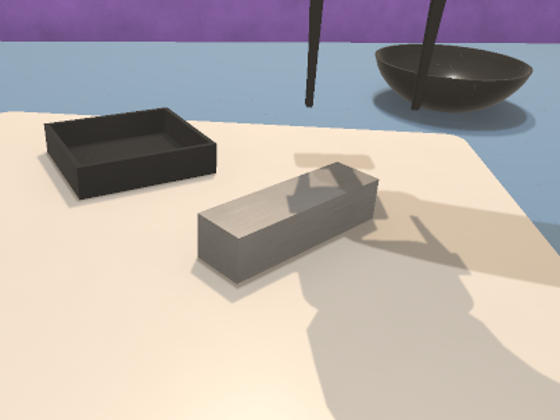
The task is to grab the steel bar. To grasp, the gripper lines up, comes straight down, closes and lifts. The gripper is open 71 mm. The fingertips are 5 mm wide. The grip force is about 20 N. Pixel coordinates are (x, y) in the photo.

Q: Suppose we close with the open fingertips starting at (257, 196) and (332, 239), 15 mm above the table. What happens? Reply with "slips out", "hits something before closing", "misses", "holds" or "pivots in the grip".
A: holds
